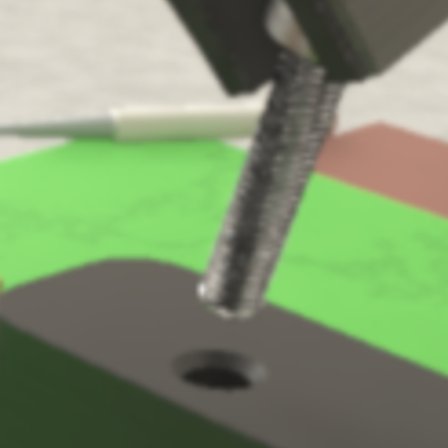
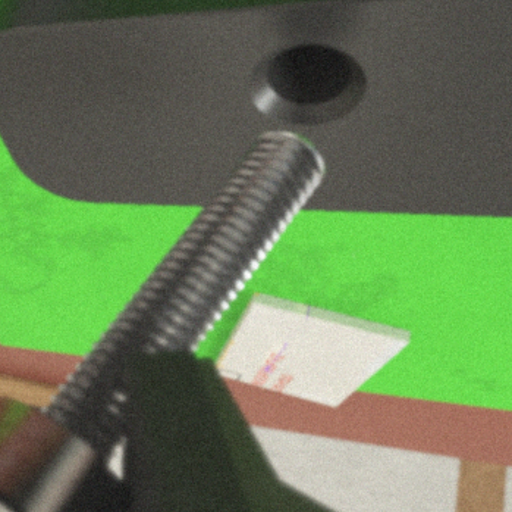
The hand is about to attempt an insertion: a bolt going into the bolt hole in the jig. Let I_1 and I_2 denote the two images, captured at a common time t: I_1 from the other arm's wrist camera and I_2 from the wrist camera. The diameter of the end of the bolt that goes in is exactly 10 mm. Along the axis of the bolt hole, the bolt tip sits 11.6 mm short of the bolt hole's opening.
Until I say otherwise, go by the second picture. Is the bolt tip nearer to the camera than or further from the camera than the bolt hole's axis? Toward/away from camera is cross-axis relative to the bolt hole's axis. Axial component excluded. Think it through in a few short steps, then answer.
The second picture: tip at (289, 158), bolt hole at (305, 87)
The first picture: tip at (230, 298), bolt hole at (218, 369)
Let g be the gap along the axis, d the offset away from the second picture's camera, and s the offset to the right in the second picture
s ≈ -0.1 mm
In the second picture it looks 8.8 mm out along the axis: 0.71 g + 0.7 d = 8.8
In the first picture it looks 0.6 mm across the axis (right is positive): 0.76 d - 0.65 s = 0.6
Solving: g = 11.7 mm, d = 0.7 mm
Answer: further

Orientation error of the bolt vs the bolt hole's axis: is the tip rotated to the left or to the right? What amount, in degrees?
right, 20°
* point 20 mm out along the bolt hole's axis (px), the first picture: (231, 245)
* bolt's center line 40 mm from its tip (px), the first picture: (310, 80)
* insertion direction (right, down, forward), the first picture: [-0.07, 0.90, 0.43]
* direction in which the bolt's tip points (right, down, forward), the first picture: [-0.23, 0.70, 0.67]
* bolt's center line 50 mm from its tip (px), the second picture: (56, 460)
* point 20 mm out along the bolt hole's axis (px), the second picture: (279, 208)
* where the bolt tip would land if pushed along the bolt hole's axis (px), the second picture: (304, 90)
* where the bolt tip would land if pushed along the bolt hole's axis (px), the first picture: (222, 368)

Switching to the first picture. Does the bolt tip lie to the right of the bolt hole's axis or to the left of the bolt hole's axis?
right

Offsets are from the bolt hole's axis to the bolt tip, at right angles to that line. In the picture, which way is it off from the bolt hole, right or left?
right

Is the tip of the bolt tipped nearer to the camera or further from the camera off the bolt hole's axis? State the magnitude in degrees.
further, 17°

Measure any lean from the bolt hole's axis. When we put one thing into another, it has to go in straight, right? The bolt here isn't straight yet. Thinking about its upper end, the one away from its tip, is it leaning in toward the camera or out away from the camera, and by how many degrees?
In toward the camera, 17 degrees.
